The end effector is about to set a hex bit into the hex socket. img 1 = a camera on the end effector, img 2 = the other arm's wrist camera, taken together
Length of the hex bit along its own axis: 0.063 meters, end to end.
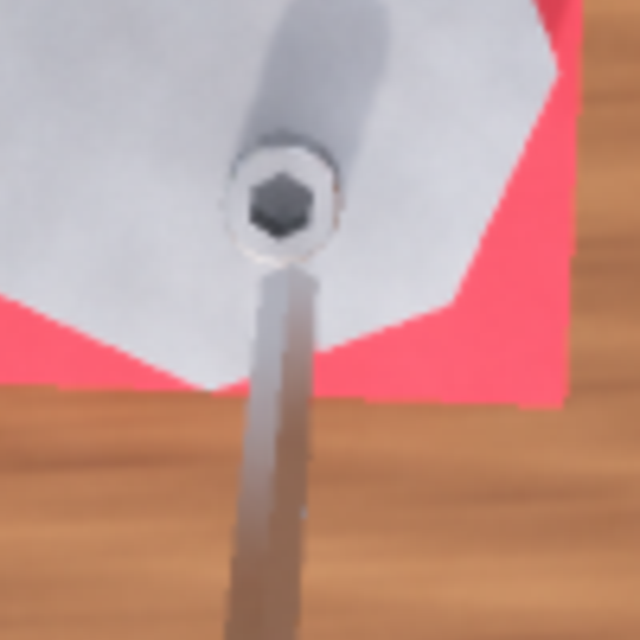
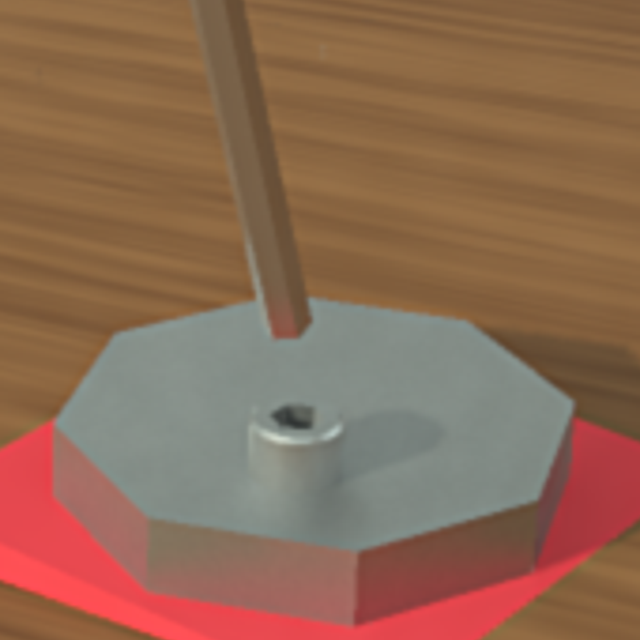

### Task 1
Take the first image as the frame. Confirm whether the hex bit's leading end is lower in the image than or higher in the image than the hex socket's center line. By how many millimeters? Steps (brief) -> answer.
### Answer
Leading end at [289, 290], hex socket at [281, 206]
Gap along the axis ≈ 11.4 mm
Pushed straight in, it lands at [294, 252]
Its miss has a component of 46.6 px toward the bottom of the picture
Scale that way ≈ 13.18 px/mm
Offset = 46.6 / 13.18 = 3.5 mm
=> Lower, 3.5 mm
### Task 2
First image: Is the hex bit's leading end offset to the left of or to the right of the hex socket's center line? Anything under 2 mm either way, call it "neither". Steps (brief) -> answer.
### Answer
Leading end at [289, 290], hex socket at [281, 206]
Gap along the axis ≈ 11.4 mm
Pushed straight in, it lands at [294, 252]
Its miss has a component of 13.1 px to the right
Scale that way ≈ 13.16 px/mm
Offset = 13.1 / 13.16 = 1.0 mm
=> neither
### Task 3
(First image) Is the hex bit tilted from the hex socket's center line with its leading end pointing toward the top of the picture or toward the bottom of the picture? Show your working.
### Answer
Leading end at [289, 290]
30 mm back along its center line: [266, 576]
If it were straight, that would be at [271, 420]
The difference has a component of 165.5 px toward the bottom of the picture
At about 17.23 px/mm, that's 165.5 / 17.23 = 9.6 mm
Its rear end leans asin(9.6 / 30) = 19° that way, so its leading end points toward the top of the picture
=> Up
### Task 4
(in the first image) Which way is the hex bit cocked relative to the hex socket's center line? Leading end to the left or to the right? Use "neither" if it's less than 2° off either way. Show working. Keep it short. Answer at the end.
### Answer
Leading end at [289, 290]
30 mm back along its center line: [266, 576]
If it were straight, that would be at [271, 420]
The difference has a component of 5.9 px to the left
At about 17.18 px/mm, that's 5.9 / 17.18 = 0.3 mm
Its rear end leans asin(0.3 / 30) = 1° that way, so its leading end points to the right
=> neither
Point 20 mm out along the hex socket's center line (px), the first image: [270, 269]
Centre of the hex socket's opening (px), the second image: [297, 416]
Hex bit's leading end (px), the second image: [288, 326]
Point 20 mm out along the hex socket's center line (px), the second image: [304, 227]
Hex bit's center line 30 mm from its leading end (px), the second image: [233, 76]
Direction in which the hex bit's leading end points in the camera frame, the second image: [0.15, 0.81, 0.57]
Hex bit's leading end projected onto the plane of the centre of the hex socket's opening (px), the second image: [284, 434]
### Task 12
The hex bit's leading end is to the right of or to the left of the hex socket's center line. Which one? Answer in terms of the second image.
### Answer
Left
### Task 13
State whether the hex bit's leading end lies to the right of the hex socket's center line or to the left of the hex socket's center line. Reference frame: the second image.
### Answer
Left
